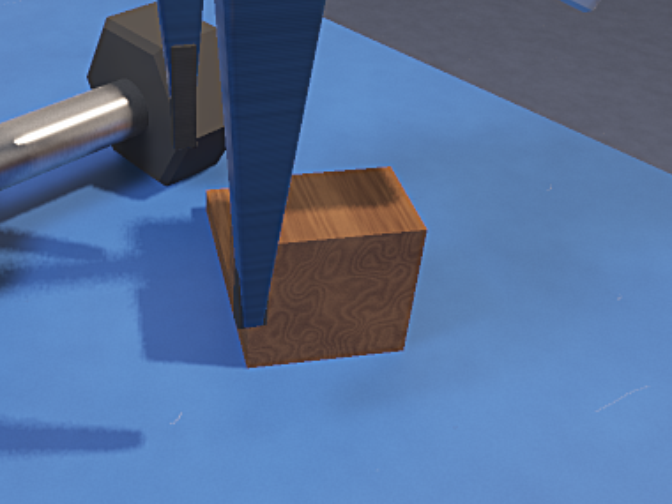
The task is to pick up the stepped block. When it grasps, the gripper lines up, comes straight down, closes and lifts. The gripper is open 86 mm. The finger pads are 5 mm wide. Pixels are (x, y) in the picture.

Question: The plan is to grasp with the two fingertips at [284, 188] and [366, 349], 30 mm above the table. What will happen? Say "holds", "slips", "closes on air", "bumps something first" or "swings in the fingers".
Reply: holds
